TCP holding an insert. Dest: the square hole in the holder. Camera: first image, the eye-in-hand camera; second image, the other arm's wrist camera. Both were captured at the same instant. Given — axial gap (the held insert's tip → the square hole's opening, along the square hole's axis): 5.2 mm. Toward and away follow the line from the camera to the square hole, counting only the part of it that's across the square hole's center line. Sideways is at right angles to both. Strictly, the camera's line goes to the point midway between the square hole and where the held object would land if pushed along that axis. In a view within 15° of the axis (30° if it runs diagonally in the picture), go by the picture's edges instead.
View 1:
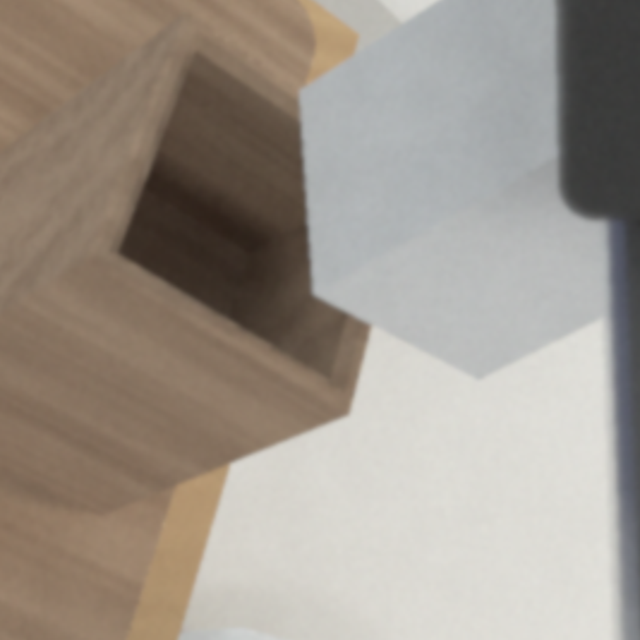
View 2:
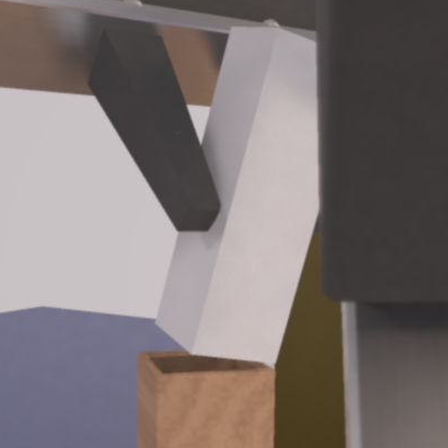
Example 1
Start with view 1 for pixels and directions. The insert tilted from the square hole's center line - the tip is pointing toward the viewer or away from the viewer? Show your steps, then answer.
Tip at (389, 236)
10 mm back along its center line: (487, 180)
If it were straight, that would be at (474, 193)
The difference has a component of 21.2 px away from the viewer
At about 8.51 px/mm, that's 21.2 / 8.51 = 2.5 mm
Its rear end leans asin(2.5 / 10) = 14° that way, so its tip points toward the viewer
Final answer: toward
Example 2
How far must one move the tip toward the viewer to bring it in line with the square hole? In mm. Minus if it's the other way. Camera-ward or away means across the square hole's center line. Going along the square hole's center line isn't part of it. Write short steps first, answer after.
View 1: tip at (389, 236), square hole at (269, 209)
View 2: tip at (214, 343), square hole at (203, 359)
Let g be the gap along the axis, d the offset away from view 1's camera, and s the offset downward in view 1
s ≈ 6.4 mm
In view 1 it looks 7.1 mm out along the axis: 0.67 g + 0.74 d - 0.03 s = 7.1
In view 2 it looks 3.5 mm out along the axis: 0.98 g - 0.08 d - 0.19 s = 3.5
Solving: g = 5.2 mm, d = 5.1 mm
Final answer: 5.1
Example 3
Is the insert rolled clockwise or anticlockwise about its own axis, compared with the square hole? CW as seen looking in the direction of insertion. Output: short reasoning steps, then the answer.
Across its tip, its midline runs from (379, 142) to (400, 340)
Matched to the square hole, that would run from (395, 154) to (383, 328)
So it's rolled about 12° anticlockwise
Final answer: anticlockwise
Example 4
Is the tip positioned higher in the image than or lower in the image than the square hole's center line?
lower
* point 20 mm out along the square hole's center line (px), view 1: (436, 113)
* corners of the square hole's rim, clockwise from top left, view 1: (202, 44), (390, 175), (338, 376), (124, 249)
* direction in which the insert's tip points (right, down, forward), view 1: [-0.79, 0.45, 0.42]
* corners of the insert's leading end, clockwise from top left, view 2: (154, 323), (233, 333), (275, 363), (191, 354)
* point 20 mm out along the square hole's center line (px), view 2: (204, 268)
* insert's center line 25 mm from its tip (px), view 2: (245, 227)
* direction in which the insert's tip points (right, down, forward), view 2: [-0.27, 0.95, 0.14]
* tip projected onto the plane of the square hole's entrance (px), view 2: (213, 367)
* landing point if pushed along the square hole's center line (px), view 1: (348, 257)
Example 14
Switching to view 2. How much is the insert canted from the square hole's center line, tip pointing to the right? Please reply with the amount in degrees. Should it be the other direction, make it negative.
-14
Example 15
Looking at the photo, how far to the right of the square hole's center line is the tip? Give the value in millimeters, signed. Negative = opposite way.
2.2
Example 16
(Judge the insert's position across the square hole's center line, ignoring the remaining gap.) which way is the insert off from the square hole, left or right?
right
